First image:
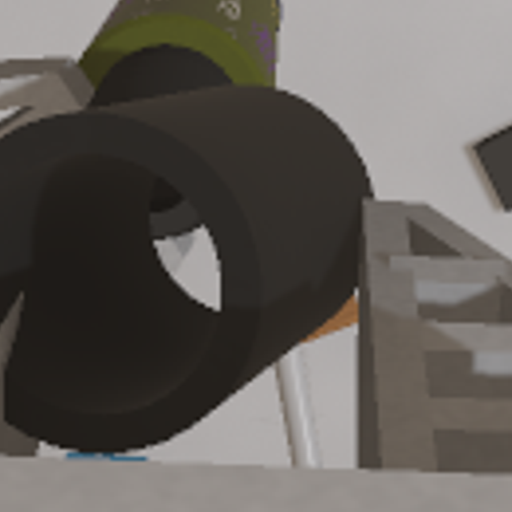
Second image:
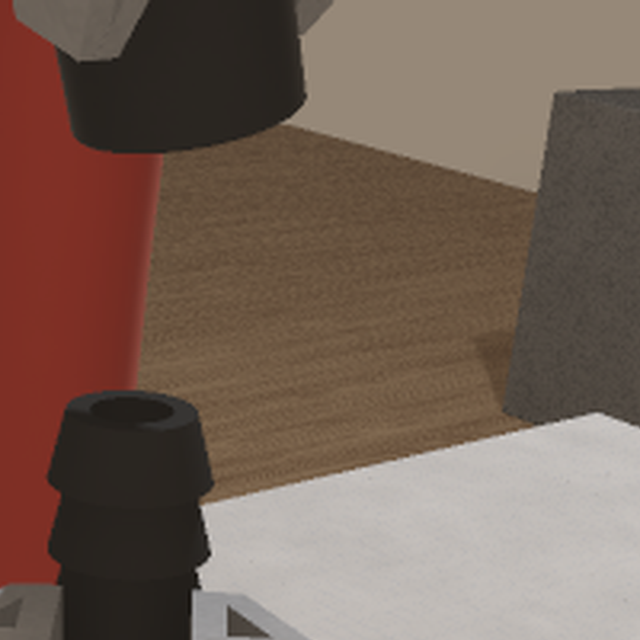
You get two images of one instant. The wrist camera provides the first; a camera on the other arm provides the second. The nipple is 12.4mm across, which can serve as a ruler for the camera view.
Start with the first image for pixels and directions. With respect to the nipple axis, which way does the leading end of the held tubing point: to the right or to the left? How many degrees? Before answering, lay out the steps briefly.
Leading end at (247, 217)
30 mm back along its center line: (116, 275)
If it were straight, that would be at (235, 337)
The difference has a component of 117.2 px to the left
At about 19.79 px/mm, that's 117.2 / 19.79 = 5.9 mm
Its rear end leans asin(5.9 / 30) = 11° that way, so its leading end points to the right
So: Right, 11°
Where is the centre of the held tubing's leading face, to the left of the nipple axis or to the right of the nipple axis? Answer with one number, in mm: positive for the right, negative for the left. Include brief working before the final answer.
Leading end at (247, 217), nipple at (151, 170)
Gap along the axis ≈ 19.4 mm
Pushed straight on, it lands at (252, 162)
Its miss has a component of 101.8 px to the right
Scale that way ≈ 13.92 px/mm
Offset = 101.8 / 13.92 = 7.3 mm
So: 7.3
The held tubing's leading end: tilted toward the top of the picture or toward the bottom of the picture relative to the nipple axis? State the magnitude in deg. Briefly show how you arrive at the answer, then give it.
Leading end at (247, 217)
30 mm back along its center line: (116, 275)
If it were straight, that would be at (235, 337)
The difference has a component of 60.6 px toward the top of the picture
At about 19.18 px/mm, that's 60.6 / 19.18 = 3.2 mm
Its rear end leans asin(3.2 / 30) = 6° that way, so its leading end points toward the bottom of the picture
So: Down, 6°
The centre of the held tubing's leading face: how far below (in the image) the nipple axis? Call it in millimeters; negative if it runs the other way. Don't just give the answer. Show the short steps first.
Leading end at (247, 217), nipple at (151, 170)
Gap along the axis ≈ 19.4 mm
Pushed straight on, it lands at (252, 162)
Its miss has a component of 7.7 px toward the top of the picture
Scale that way ≈ 13.78 px/mm
Offset = 7.7 / 13.78 = 0.6 mm
So: -0.6
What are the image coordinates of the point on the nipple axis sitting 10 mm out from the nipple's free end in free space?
(142, 198)
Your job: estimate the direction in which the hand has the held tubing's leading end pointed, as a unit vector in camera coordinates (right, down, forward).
[0.14, -0.21, 0.97]
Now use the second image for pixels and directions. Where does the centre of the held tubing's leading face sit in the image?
(189, 116)
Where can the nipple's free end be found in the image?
(132, 409)
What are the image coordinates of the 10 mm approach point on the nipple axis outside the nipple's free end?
(134, 270)
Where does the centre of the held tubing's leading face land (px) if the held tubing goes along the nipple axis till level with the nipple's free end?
(180, 386)
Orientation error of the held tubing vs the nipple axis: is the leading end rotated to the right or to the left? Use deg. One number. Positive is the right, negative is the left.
11
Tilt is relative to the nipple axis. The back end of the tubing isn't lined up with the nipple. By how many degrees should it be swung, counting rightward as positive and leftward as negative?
+11°
